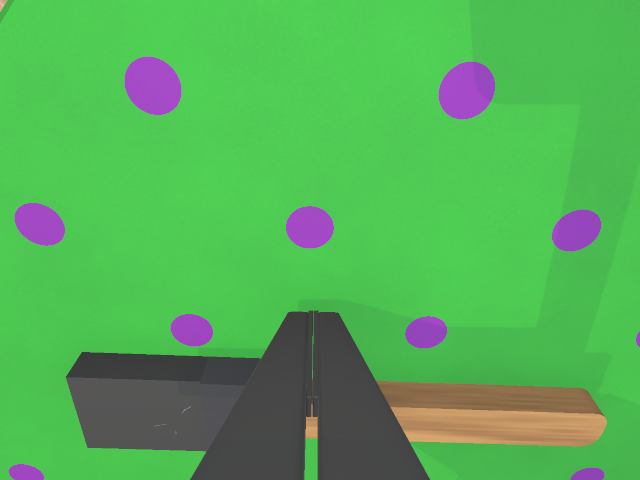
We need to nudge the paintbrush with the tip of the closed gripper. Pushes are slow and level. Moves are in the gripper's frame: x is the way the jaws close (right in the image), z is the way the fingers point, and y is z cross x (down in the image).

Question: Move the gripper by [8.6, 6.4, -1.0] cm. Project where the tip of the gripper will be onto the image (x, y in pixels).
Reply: [527, 450]

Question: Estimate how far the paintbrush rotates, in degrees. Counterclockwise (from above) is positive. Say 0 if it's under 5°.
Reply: -15

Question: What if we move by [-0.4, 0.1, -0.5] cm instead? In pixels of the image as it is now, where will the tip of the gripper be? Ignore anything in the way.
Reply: [300, 334]

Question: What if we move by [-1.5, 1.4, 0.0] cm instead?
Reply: [268, 346]
